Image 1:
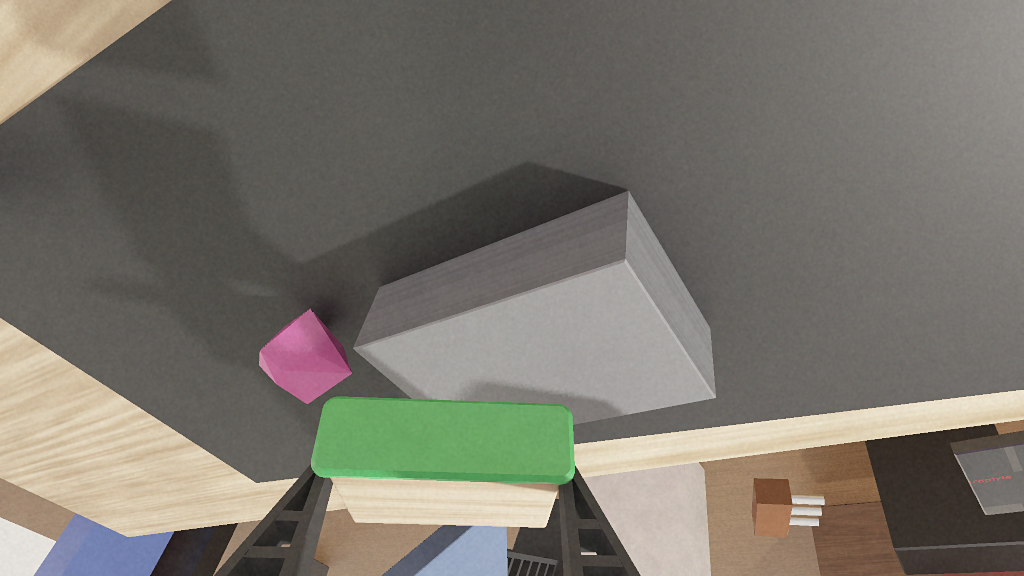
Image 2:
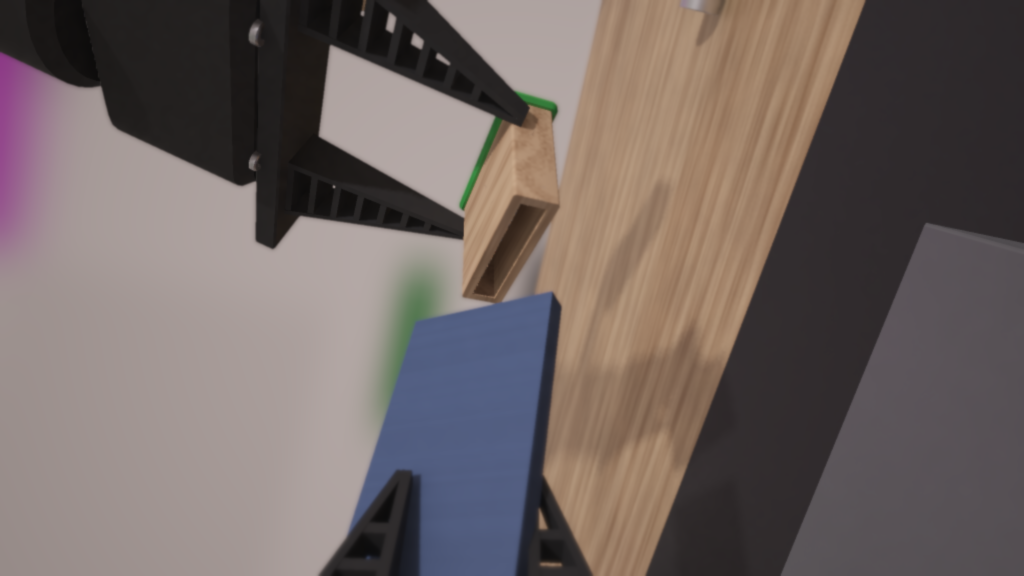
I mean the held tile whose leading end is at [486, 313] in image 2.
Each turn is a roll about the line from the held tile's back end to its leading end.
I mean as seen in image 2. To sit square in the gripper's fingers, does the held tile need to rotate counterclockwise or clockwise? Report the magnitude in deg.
Clockwise, 27.5 degrees
